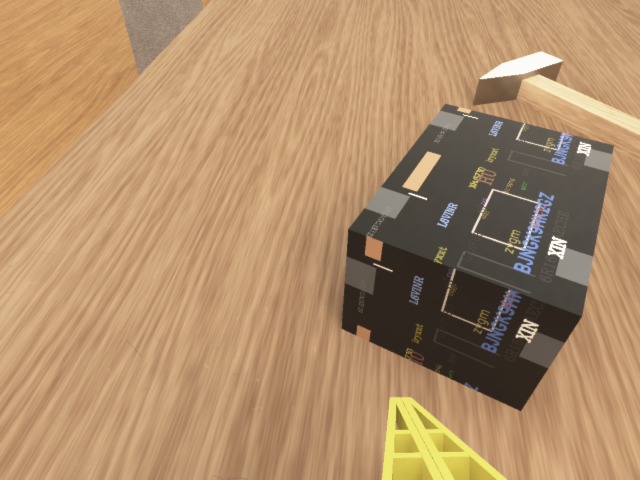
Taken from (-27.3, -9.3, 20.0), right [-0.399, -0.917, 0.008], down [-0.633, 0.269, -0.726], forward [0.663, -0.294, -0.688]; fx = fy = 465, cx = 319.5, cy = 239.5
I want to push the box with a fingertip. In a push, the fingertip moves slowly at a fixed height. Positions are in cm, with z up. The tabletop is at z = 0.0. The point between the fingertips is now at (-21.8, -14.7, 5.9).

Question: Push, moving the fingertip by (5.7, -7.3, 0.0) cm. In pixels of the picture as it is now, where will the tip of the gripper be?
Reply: (476, 235)

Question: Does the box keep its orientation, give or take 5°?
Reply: Yes

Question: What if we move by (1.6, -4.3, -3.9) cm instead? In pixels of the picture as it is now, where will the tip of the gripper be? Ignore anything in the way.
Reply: (455, 379)

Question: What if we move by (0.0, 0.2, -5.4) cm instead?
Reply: (378, 473)

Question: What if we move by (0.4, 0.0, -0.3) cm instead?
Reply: (392, 399)

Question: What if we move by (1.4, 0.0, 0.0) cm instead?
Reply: (379, 371)

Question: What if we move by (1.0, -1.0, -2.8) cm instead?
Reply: (401, 408)

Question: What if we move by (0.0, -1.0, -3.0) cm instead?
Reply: (413, 435)

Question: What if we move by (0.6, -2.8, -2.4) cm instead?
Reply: (448, 395)
